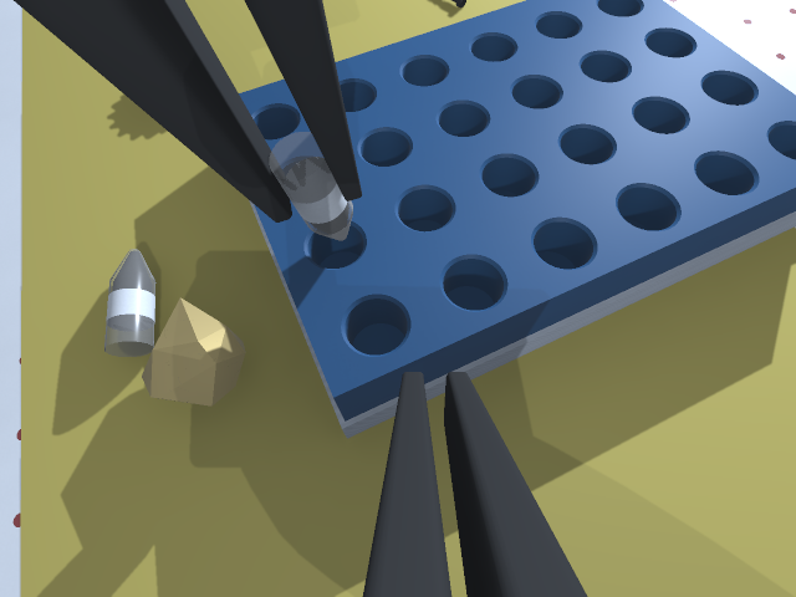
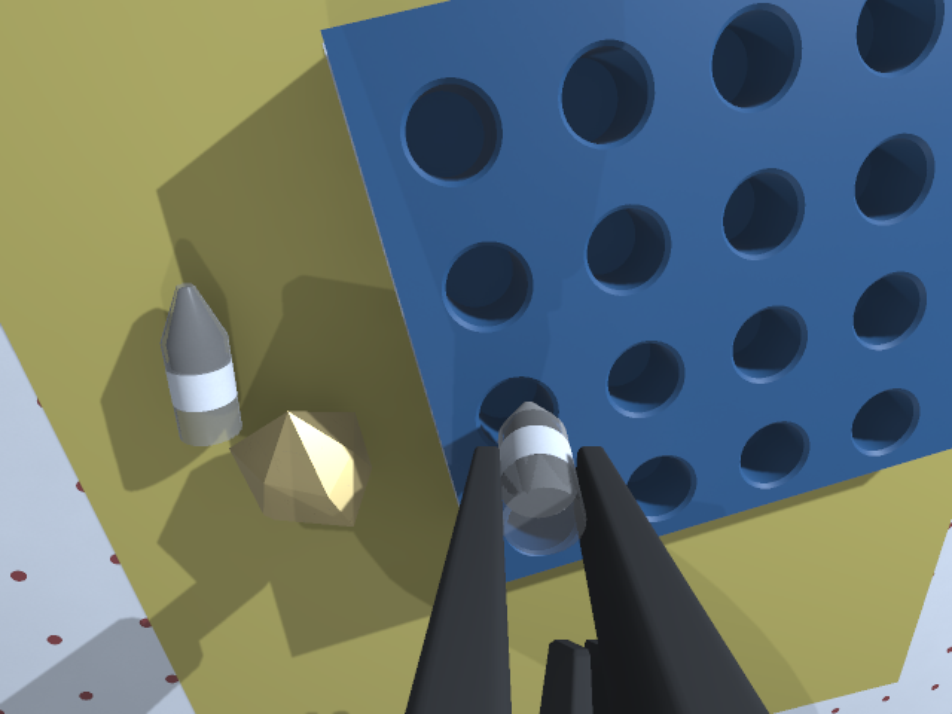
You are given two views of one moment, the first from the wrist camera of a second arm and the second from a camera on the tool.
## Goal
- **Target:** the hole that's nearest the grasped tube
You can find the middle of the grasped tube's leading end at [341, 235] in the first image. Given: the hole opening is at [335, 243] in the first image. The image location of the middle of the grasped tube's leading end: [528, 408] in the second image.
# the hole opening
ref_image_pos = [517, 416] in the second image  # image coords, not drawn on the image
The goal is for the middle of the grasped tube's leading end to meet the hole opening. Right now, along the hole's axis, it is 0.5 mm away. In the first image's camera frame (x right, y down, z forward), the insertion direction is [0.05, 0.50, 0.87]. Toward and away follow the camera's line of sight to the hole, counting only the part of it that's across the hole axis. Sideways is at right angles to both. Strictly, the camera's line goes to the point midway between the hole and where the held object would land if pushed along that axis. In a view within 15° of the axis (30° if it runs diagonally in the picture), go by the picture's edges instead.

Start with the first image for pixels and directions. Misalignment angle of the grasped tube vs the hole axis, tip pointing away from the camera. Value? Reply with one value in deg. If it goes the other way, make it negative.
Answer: +4.2
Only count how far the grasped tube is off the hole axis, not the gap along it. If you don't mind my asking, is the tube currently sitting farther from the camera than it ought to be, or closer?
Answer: farther
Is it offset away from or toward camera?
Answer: Away
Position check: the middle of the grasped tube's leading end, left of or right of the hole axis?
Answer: right
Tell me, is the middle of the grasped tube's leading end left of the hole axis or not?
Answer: no
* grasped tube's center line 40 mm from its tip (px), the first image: [302, 164]
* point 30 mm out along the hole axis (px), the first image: [320, 184]
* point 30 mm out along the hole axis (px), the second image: [546, 477]
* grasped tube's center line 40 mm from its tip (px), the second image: [541, 509]
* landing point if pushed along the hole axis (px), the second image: [527, 407]
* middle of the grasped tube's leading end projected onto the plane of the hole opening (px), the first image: [341, 236]
